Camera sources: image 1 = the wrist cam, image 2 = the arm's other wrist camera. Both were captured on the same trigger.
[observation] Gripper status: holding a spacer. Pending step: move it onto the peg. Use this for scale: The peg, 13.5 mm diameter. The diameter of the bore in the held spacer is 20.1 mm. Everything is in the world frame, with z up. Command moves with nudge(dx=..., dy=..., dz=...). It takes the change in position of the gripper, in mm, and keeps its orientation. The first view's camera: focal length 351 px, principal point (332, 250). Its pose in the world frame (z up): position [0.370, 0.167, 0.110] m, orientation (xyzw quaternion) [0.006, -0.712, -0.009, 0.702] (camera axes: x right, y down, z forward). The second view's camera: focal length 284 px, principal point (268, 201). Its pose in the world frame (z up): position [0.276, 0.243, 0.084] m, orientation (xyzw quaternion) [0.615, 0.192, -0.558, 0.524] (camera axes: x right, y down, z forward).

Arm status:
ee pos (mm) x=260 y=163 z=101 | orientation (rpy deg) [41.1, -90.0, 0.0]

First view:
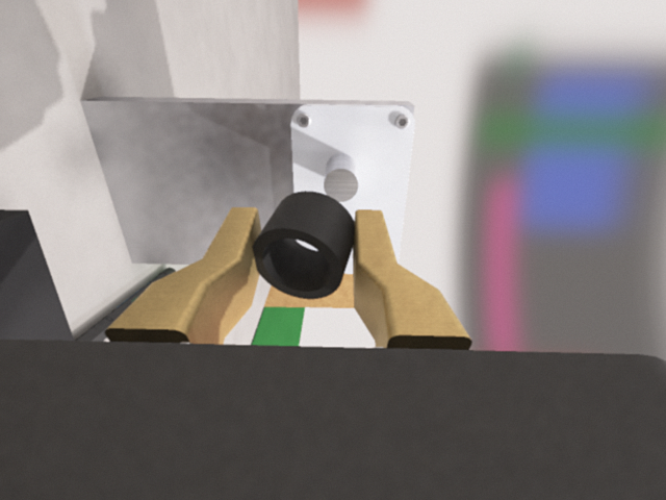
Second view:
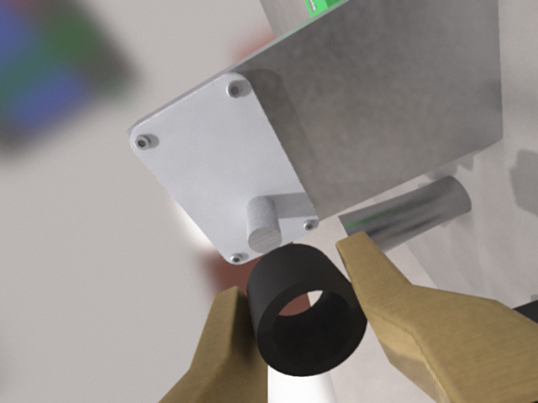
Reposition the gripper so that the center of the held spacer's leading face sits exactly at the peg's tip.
nudge(dx=-24, dy=-17, dz=8)
